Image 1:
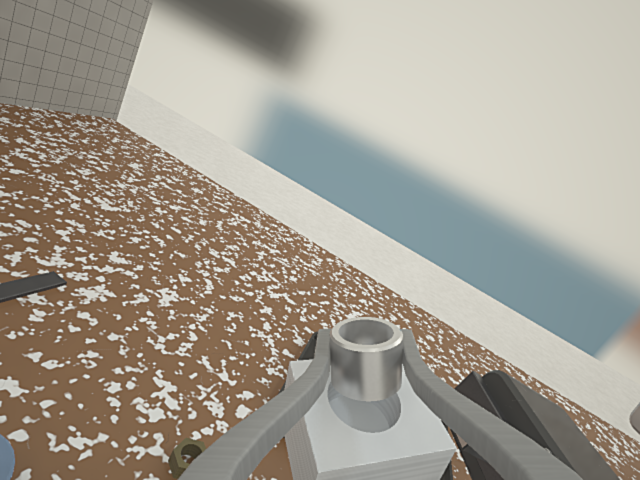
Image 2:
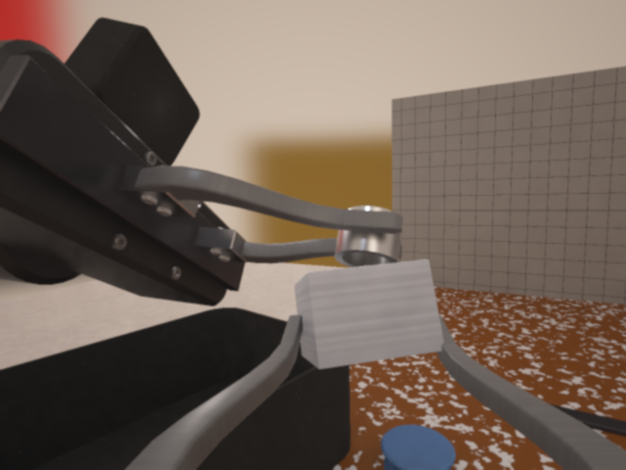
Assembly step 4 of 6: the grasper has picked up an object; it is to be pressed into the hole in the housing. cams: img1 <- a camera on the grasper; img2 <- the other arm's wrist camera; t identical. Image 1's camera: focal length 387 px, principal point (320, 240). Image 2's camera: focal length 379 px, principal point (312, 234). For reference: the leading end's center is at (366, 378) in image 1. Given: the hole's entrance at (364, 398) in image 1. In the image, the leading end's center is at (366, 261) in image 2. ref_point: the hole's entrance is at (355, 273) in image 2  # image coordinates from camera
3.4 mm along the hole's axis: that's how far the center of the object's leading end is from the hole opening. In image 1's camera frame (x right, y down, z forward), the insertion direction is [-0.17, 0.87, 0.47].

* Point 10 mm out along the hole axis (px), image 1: (372, 373)
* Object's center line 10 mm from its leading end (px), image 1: (365, 347)
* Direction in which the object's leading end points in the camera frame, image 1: [0.03, 0.97, 0.23]
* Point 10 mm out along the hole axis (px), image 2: (350, 242)
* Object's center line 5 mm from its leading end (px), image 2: (367, 246)
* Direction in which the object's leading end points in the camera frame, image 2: [-0.17, 0.92, -0.35]
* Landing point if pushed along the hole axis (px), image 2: (367, 271)
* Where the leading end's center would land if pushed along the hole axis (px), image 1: (363, 387)

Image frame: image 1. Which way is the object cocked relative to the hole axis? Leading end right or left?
Right

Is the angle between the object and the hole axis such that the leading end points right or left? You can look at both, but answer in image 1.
Right

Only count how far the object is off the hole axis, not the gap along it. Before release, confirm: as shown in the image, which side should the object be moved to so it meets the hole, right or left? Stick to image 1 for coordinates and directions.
Right

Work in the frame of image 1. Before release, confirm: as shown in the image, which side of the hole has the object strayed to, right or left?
Left

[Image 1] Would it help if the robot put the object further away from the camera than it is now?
No

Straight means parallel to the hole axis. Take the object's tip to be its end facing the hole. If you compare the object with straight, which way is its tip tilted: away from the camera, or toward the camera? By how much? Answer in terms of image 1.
Toward the camera, 11 degrees
